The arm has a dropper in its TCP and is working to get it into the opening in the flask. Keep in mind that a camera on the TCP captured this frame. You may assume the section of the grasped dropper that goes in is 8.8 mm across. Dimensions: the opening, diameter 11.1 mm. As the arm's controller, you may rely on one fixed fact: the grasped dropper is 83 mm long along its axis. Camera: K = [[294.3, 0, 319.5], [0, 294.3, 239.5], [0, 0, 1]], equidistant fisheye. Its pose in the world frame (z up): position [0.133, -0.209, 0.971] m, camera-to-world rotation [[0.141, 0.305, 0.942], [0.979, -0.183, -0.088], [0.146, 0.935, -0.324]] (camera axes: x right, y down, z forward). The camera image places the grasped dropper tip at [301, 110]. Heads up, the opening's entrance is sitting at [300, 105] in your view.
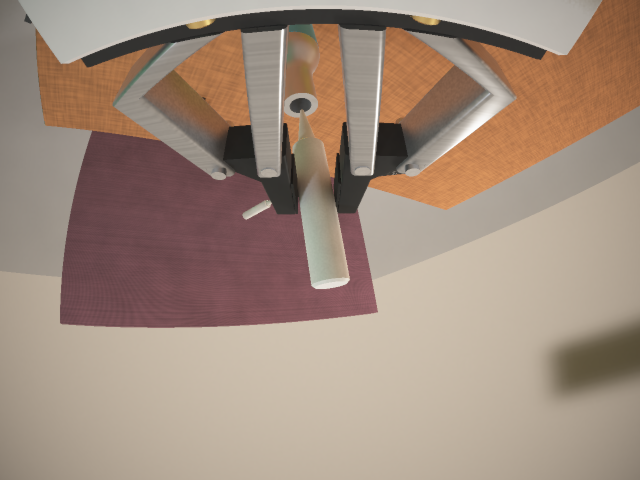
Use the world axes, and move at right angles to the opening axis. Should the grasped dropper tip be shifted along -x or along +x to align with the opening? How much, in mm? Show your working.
Move right ≈ -0.3 mm, along [0.08, 1.00, 0.00]
Move to the far side ≈ 5.2 mm, along [1.00, -0.08, 0.00]
x: -0.3 × 0.08 + 5.2 × 1.0 = 5.2 mm
Answer: +x, 5.2 mm

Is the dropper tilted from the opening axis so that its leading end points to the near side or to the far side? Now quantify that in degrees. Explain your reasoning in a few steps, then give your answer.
Leading end at [301, 110]
50 mm back along its center line: [317, 202]
If it were straight, that would be at [316, 202]
The difference has a component of 0.0 px to the near side
At about 1.13 px/mm, that's 0.0 / 1.13 = 0.0 mm
Its rear end leans asin(0.0 / 50) = 0° that way
Answer: 0°

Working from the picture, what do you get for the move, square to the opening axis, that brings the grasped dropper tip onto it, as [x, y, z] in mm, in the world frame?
[5.1, -0.7, 0.0]

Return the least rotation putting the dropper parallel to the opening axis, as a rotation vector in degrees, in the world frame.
[0, 0, 0]

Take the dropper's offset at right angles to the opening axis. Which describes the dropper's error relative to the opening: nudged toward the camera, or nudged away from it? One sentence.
It's nudged toward the camera.

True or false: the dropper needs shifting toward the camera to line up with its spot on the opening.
False
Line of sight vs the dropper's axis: 46°
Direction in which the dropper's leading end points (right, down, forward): [-0.15, -0.93, 0.32]
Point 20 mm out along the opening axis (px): [305, 134]
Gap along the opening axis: 8.9 mm
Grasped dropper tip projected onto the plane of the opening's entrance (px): [299, 98]
